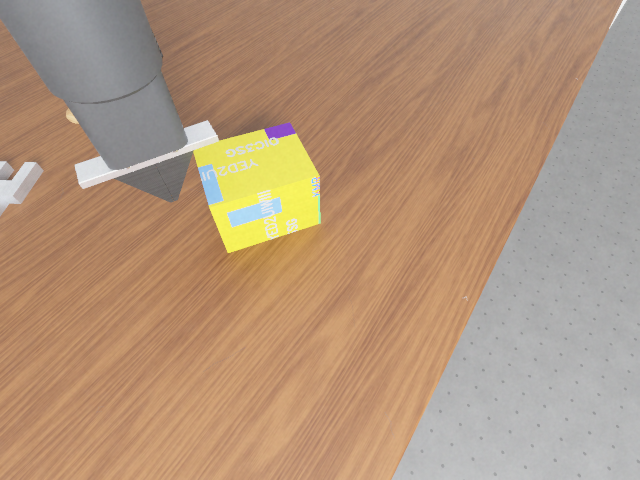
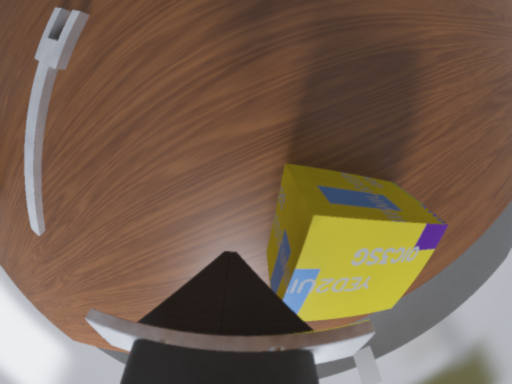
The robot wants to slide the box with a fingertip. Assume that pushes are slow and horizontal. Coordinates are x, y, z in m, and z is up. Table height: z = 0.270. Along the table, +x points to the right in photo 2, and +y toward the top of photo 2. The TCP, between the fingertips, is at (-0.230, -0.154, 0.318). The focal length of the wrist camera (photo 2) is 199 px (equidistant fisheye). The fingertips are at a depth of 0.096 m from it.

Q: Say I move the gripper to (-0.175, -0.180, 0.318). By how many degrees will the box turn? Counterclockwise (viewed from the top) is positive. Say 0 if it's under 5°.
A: 21

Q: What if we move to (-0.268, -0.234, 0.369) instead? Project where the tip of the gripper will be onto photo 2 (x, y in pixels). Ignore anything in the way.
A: (181, 383)

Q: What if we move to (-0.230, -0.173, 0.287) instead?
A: (236, 244)

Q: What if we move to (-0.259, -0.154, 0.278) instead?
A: (193, 215)

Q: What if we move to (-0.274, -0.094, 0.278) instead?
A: (161, 127)
